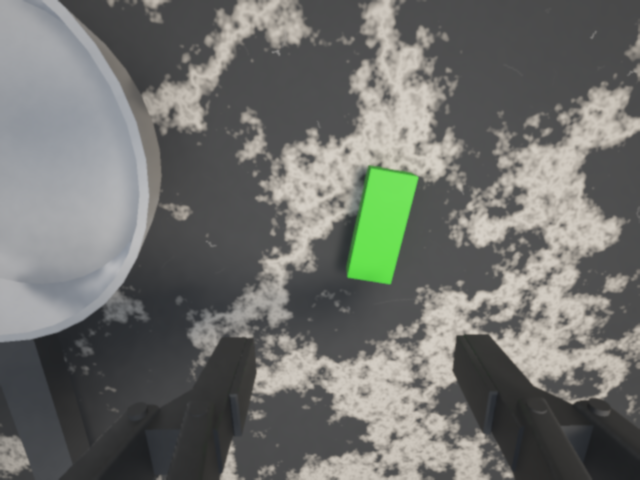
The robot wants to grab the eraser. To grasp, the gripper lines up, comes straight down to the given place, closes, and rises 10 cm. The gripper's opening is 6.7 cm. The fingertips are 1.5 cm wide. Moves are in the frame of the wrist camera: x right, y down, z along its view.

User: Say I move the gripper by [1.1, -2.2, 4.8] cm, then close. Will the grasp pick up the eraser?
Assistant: No.

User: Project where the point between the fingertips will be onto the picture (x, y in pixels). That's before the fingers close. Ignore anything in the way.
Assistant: [369, 276]

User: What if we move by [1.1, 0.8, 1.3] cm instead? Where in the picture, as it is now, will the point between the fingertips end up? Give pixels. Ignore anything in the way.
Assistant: [380, 365]

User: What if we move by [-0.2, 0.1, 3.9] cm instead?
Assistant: [343, 328]

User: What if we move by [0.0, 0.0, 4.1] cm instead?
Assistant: [346, 326]

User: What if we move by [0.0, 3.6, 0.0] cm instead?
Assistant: [354, 460]
